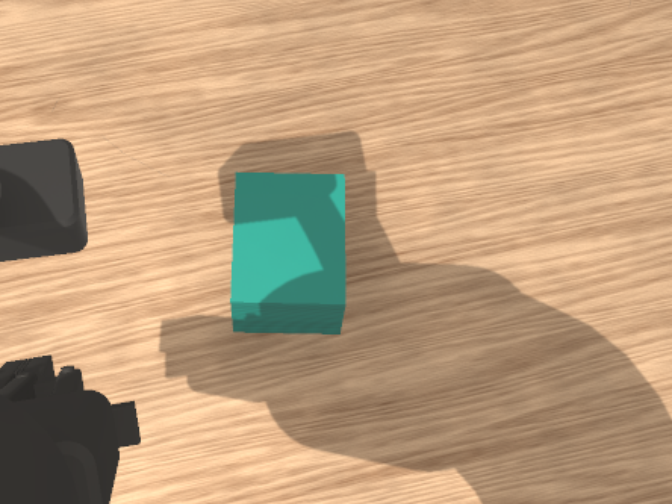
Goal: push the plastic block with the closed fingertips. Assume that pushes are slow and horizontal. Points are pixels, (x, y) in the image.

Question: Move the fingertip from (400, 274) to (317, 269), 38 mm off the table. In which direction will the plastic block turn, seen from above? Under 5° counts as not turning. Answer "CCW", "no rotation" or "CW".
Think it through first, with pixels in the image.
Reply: In the image, it goes mostly left.
The center of mass is at (288, 254). Projected to the push's height, it's at (288, 241).
The push's line passes below the center of mass.
Pushing left, below the center of mass, turns it clockwise.
Answer: CW
